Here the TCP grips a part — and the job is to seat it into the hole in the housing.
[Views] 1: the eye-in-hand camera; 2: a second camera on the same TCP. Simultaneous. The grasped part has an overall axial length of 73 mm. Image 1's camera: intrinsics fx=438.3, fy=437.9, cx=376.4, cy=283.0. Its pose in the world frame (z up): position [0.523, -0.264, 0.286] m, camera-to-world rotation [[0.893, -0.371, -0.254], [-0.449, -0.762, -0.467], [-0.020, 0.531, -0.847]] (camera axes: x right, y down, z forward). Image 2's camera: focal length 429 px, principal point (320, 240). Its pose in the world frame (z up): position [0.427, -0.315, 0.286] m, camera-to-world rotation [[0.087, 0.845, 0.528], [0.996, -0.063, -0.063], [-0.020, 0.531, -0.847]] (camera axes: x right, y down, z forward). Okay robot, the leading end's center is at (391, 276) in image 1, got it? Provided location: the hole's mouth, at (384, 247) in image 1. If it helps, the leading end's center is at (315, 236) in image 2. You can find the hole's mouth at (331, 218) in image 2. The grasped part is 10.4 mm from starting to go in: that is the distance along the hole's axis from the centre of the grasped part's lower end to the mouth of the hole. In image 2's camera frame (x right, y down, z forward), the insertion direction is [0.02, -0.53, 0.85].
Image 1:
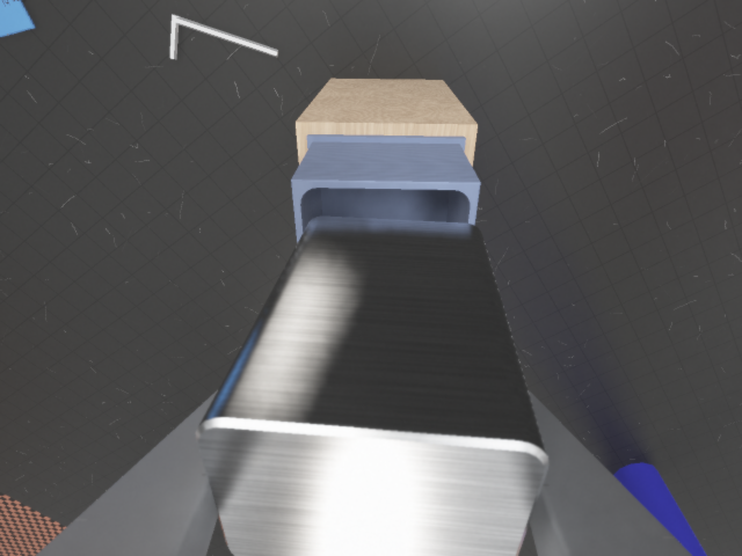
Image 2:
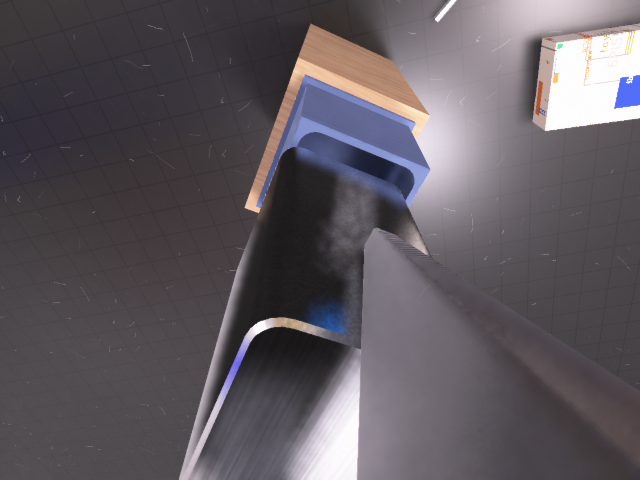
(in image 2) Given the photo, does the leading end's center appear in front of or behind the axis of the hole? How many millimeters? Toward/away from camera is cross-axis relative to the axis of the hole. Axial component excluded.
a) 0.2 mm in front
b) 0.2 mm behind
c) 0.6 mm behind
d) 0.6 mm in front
c
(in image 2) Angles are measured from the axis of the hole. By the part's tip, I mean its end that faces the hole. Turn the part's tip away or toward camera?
toward
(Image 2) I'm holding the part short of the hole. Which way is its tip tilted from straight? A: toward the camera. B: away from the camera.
B
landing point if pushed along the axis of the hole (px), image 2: (316, 220)
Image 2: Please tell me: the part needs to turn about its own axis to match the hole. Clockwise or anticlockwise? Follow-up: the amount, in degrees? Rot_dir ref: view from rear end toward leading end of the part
1° anticlockwise
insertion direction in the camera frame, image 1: [0.02, -0.53, 0.85]
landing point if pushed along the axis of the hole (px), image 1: (391, 259)
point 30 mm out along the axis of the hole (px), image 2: (331, 274)
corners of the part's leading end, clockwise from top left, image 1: (308, 216), (481, 225), (465, 329), (315, 320)
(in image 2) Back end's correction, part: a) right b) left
b
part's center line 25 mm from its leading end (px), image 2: (316, 284)
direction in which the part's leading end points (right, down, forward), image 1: [0.08, -0.52, 0.85]
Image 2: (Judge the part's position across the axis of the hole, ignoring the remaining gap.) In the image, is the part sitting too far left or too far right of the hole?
Left
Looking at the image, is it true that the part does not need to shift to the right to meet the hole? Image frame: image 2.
No
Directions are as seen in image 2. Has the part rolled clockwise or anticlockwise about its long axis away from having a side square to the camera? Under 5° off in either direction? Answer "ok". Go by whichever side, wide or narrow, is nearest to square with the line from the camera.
clockwise
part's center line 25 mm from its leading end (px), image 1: (386, 327)
